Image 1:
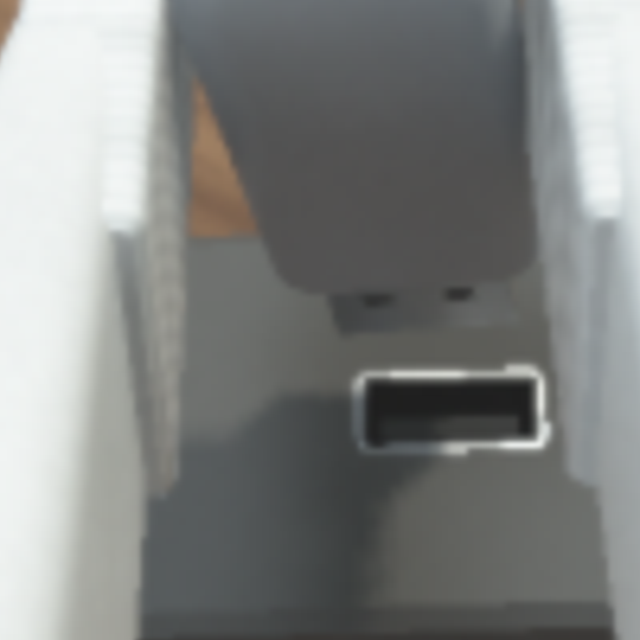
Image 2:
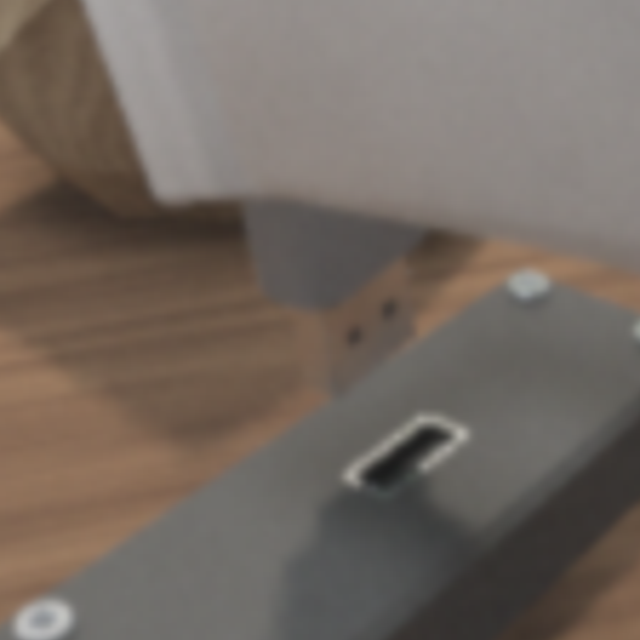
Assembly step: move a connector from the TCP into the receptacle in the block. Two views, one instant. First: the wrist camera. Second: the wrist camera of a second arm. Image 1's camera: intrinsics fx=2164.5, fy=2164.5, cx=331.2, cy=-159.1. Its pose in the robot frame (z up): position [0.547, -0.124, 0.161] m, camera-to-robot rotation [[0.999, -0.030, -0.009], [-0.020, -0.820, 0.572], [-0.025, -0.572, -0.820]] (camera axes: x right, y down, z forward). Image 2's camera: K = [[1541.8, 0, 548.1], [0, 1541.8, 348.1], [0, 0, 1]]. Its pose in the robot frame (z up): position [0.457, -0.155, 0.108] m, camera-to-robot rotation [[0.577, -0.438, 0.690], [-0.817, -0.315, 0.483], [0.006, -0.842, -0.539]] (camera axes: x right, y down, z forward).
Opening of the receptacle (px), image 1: (450, 410)
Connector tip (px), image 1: (426, 298)
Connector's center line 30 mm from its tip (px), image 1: (371, 87)
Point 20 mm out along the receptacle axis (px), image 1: (456, 296)
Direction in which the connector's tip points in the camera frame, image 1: [0.14, 0.57, 0.81]
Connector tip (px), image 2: (362, 361)
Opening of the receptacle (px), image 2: (407, 454)
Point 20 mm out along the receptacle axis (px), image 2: (398, 285)
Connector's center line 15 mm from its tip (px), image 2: (340, 234)
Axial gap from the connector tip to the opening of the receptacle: 10.8 mm
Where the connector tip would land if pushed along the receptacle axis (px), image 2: (368, 449)
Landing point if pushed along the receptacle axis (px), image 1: (424, 359)

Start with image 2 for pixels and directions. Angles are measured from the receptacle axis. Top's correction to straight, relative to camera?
4.8° away from the camera.

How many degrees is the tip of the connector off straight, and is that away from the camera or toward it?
4.8°, away from the camera

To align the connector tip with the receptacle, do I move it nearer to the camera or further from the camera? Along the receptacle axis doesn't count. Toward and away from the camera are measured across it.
Nearer

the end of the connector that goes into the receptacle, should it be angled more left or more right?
left
